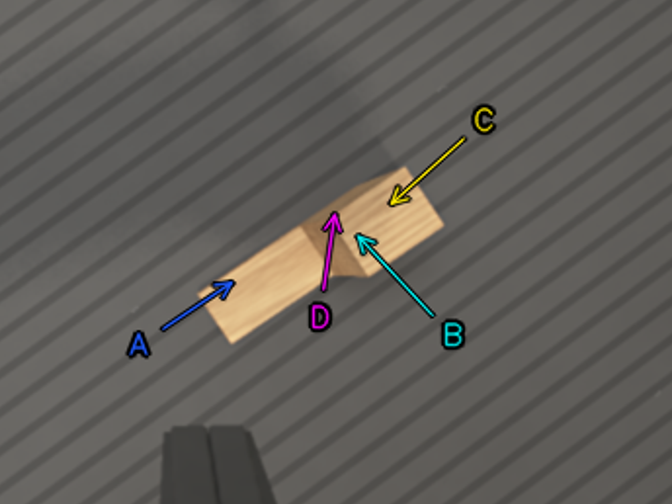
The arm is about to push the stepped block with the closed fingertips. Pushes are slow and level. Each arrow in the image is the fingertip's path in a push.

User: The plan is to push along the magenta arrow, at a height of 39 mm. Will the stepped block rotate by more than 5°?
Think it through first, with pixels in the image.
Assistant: The push goes from (323, 290) to (334, 215).
In the image, it goes mostly up.
The center of mass is at (341, 238). Projected to the push's height, it's at (350, 237).
The push's line passes left of the center of mass.
Pushing up, left of the center of mass, turns it clockwise.
Answer: Yes
